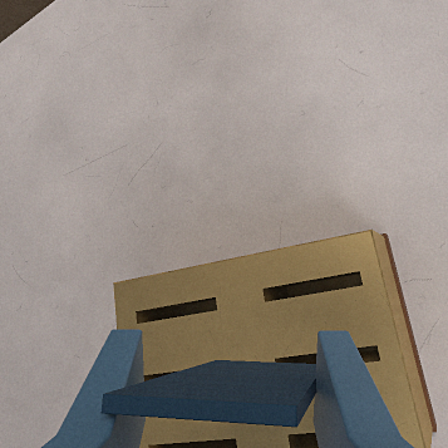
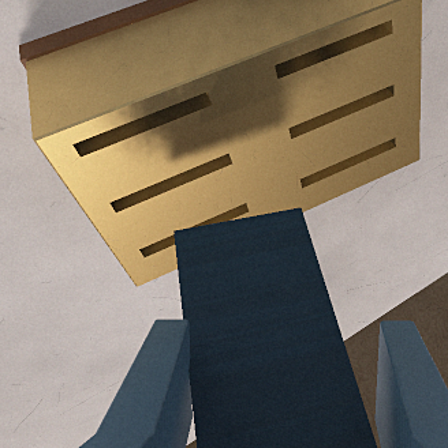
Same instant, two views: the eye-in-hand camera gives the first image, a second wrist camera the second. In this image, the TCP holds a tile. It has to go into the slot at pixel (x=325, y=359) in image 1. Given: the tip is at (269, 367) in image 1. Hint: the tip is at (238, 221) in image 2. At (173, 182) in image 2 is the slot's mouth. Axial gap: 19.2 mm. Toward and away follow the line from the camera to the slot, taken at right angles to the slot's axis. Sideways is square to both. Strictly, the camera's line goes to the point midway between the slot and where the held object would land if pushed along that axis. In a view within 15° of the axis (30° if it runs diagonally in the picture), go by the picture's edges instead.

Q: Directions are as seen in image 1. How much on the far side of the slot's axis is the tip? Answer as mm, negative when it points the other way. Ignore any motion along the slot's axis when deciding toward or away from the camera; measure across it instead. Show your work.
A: Image 1: tip at (269, 367), slot at (325, 359)
Image 2: tip at (238, 221), slot at (173, 182)
Let g be the gap along the axis, d the offset away from image 1's camera, and s the offset downward in image 1
s ≈ -6.0 mm
In image 1 it looks 14.5 mm out along the axis: 0.27 g + 0.96 d + 0.06 s = 14.5
In image 2 it looks 14.5 mm out along the axis: 0.72 g - 0.3 d - 0.63 s = 14.5
Solving: g = 19.1 mm, d = 10.1 mm
=> +10.1
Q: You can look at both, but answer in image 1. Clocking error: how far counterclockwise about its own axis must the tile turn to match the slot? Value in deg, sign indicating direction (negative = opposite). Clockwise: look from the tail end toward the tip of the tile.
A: +10
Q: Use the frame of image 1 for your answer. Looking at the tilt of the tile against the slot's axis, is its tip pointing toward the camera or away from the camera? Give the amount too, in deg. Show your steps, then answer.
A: Tip at (269, 367)
50 mm back along its center line: (226, 391)
If it were straight, that would be at (187, 410)
The difference has a component of 42.2 px toward the camera
At about 4.76 px/mm, that's 42.2 / 4.76 = 8.9 mm
Its tail end leans asin(8.9 / 50) = 10° that way, so its tip points away from the camera
=> 10° away
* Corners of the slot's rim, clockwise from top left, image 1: (274, 358), (377, 345), (380, 360), (277, 373)
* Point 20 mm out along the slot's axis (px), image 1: (309, 370)
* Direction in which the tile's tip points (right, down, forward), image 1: [0.23, 0.32, 0.92]
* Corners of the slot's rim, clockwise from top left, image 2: (109, 202), (228, 153), (232, 163), (115, 212)
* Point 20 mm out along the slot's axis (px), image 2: (193, 239)
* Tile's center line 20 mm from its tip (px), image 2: (254, 295)
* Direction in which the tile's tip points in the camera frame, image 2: [-0.23, -0.68, 0.69]
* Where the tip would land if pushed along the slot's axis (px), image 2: (215, 170)
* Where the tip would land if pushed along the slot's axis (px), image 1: (288, 357)
